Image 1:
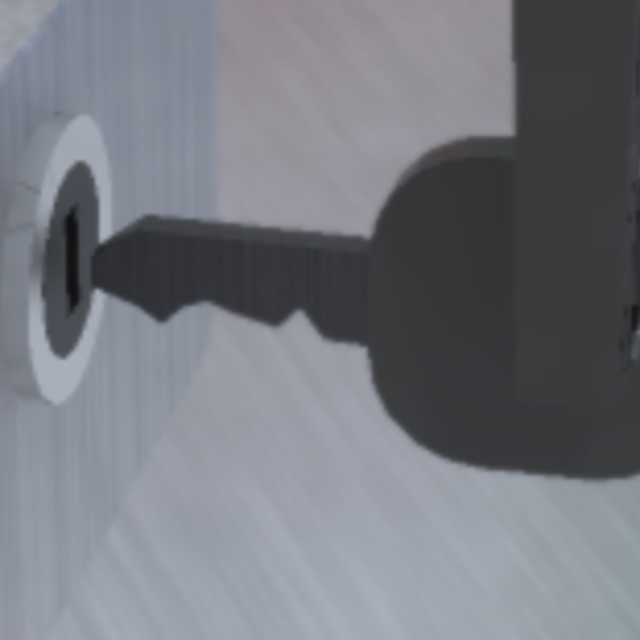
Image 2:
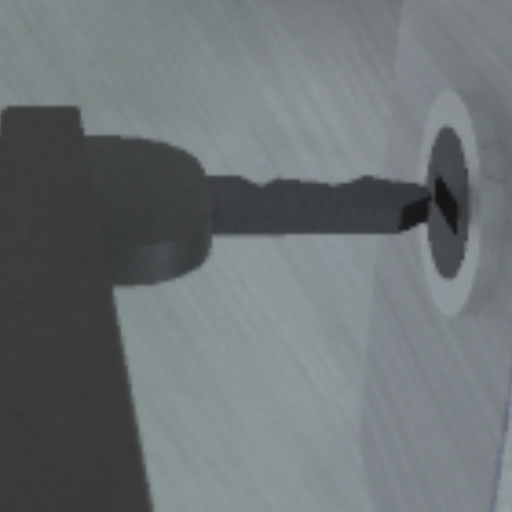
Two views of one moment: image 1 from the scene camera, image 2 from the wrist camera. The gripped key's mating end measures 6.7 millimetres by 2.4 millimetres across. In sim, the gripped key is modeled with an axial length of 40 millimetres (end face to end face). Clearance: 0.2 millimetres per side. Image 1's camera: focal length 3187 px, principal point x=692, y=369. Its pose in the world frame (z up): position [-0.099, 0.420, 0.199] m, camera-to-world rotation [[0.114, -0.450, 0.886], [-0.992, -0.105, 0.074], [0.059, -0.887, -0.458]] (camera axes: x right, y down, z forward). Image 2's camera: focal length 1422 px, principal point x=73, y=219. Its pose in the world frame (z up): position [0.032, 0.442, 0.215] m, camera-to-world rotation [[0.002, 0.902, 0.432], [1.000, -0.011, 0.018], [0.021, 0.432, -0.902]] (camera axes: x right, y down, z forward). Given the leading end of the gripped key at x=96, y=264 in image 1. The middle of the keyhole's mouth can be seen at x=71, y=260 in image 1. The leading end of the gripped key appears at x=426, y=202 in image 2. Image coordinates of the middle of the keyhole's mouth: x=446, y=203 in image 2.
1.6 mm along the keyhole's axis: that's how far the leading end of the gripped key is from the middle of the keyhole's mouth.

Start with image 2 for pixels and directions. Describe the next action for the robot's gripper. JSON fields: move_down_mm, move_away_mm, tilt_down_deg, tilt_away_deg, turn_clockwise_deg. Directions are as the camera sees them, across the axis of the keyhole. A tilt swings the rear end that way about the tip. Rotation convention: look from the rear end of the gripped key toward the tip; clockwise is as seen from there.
{"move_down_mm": 0.1, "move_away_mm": -0.1, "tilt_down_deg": 0, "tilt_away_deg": 0, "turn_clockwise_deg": 0}
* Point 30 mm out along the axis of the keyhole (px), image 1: x=532, y=308
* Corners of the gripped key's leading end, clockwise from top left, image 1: x=101, y=243, x=102, y=271, x=91, y=286, x=90, y=258
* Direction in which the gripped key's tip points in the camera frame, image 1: [-0.99, -0.10, 0.08]
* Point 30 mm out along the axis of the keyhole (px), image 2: x=83, y=207
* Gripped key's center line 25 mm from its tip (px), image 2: x=124, y=205
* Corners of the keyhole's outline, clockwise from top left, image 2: x=437, y=170, x=460, y=206, x=456, y=237, x=434, y=200
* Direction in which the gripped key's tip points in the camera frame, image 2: [1.00, -0.01, 0.02]
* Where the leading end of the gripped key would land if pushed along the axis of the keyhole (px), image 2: x=446, y=202
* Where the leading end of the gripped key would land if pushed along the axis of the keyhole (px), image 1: x=71, y=262
